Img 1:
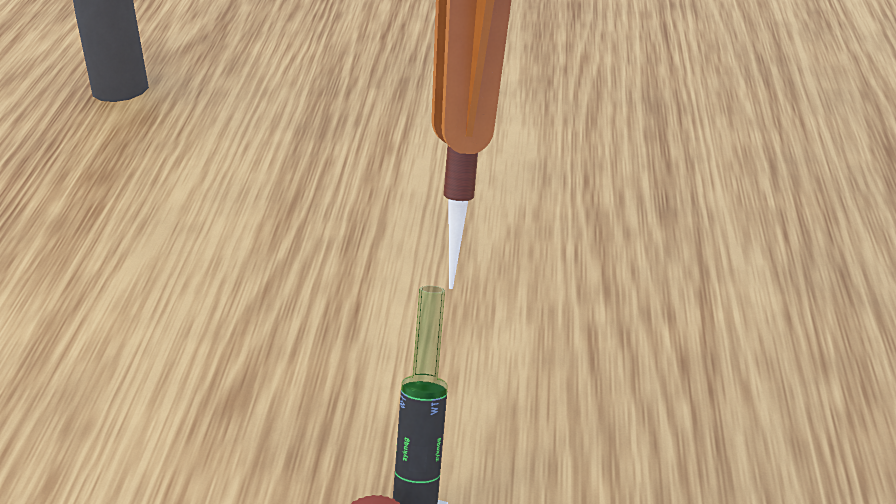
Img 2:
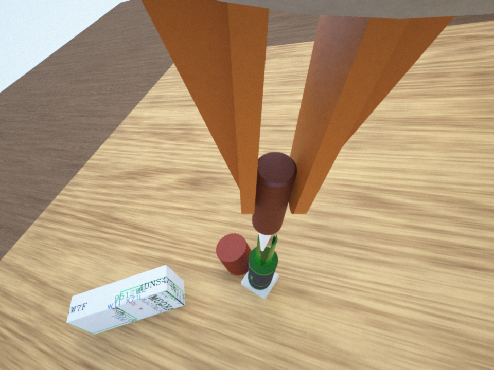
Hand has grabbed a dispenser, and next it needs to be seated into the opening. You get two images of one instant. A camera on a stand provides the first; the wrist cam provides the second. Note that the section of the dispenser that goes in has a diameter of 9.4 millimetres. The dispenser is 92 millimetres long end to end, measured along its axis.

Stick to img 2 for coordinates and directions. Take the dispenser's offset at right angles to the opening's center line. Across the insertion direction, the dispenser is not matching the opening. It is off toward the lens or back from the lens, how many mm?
Toward the lens, 8.8 mm.
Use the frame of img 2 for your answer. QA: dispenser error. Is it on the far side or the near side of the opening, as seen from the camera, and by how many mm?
Near side, 8.8 mm
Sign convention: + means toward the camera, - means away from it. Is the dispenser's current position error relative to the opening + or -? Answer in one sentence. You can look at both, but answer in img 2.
The error is +.
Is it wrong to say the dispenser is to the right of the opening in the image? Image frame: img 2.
Yes
